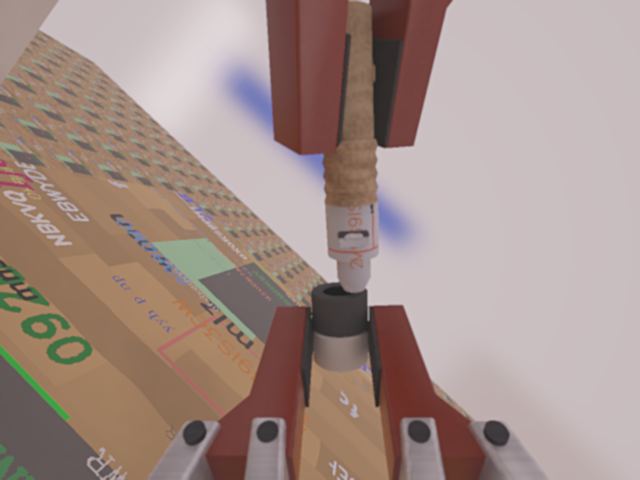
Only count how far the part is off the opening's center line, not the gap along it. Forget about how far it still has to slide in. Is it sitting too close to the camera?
Yes
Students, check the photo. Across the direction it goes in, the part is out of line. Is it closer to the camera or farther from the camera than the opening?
Closer
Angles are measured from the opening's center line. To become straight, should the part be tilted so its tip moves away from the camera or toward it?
It should be tilted so its tip moves toward the camera.
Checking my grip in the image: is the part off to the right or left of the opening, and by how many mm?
Right, 4.7 mm
